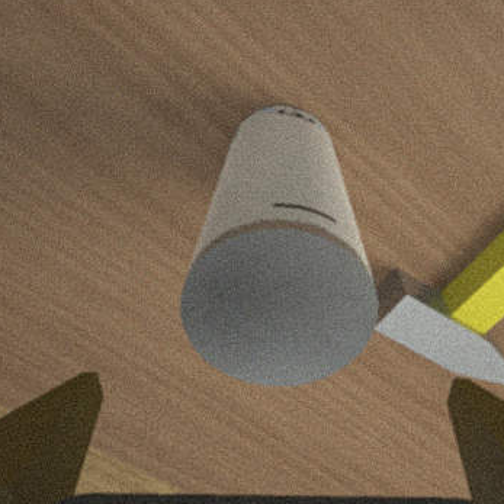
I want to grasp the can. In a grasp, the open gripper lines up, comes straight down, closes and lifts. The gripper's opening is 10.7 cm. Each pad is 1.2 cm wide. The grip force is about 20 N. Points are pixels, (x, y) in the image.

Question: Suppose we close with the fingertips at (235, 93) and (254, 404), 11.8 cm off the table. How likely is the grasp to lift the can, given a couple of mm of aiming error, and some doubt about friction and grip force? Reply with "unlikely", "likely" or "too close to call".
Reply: likely
